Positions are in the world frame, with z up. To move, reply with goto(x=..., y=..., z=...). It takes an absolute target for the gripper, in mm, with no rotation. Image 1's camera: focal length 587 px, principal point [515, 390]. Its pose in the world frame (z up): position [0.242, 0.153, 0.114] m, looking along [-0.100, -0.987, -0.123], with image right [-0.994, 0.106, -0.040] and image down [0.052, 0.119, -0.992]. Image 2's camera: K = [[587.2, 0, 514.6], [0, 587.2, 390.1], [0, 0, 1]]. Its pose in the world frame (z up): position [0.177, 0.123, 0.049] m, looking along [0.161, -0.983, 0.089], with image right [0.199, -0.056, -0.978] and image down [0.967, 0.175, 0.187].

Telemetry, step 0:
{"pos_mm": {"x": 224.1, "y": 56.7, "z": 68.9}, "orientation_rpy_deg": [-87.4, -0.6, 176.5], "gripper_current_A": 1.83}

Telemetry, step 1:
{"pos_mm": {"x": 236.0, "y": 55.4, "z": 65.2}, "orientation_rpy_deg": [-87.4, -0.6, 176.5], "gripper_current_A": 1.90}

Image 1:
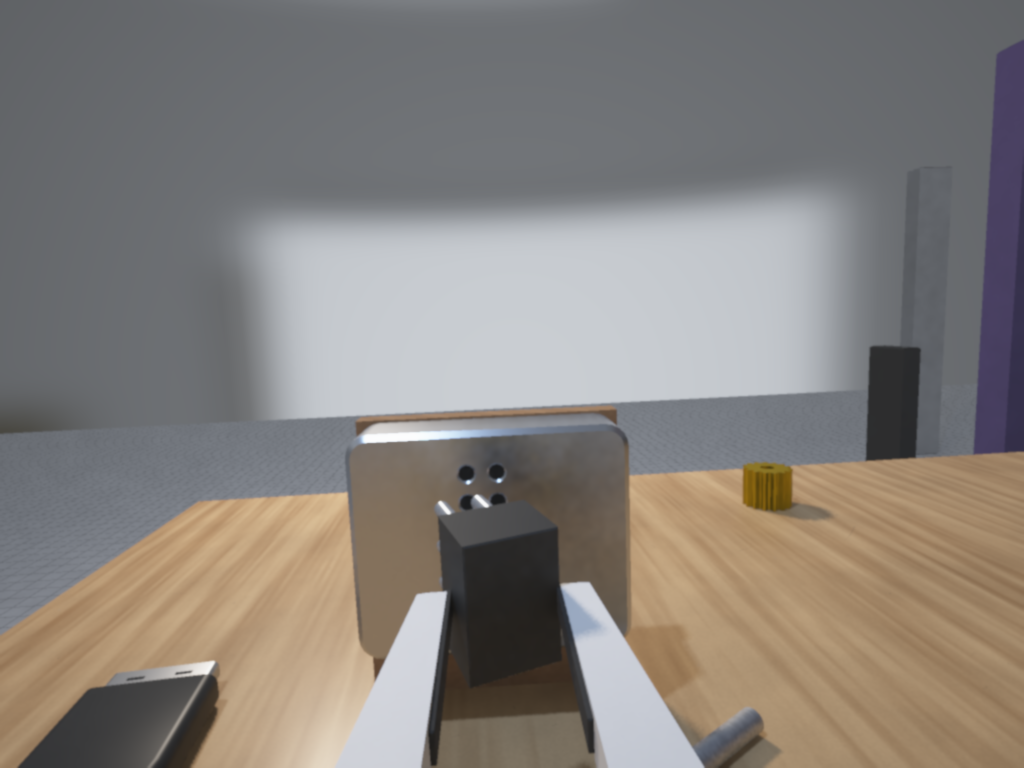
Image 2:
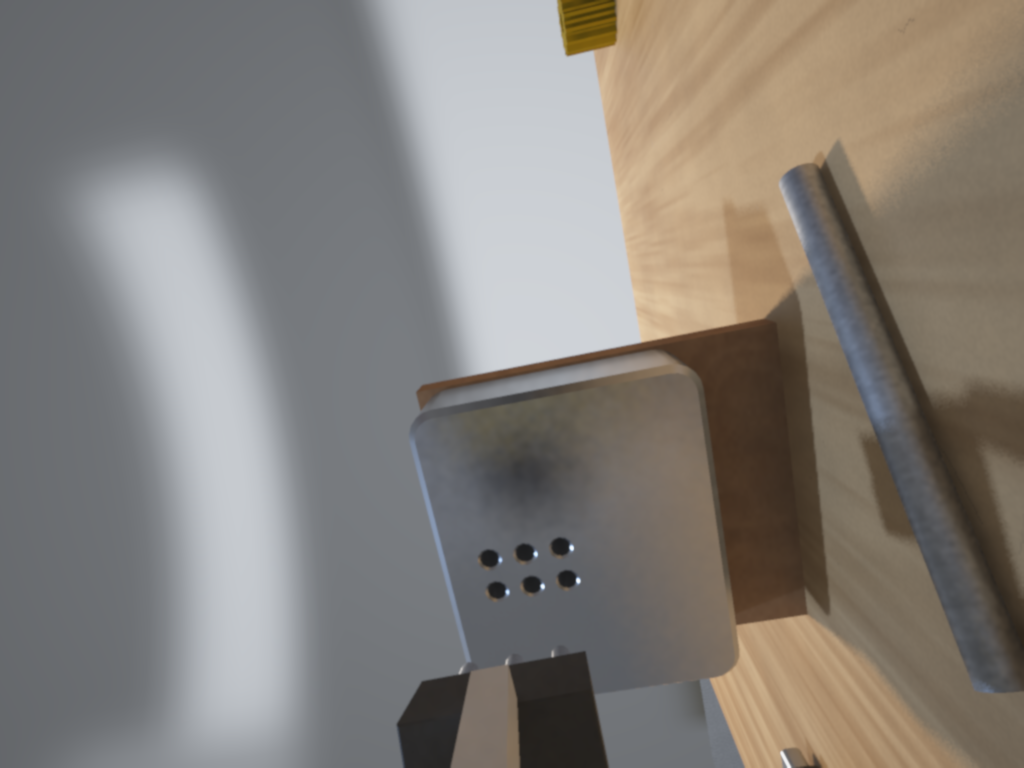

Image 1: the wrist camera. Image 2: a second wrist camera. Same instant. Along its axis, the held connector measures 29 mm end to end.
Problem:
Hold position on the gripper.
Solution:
goto(x=236.0, y=55.4, z=65.2)
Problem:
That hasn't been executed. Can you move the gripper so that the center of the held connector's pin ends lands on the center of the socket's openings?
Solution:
goto(x=230.1, y=25.0, z=63.5)
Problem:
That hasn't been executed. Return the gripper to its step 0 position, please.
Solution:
goto(x=224.1, y=56.7, z=68.9)
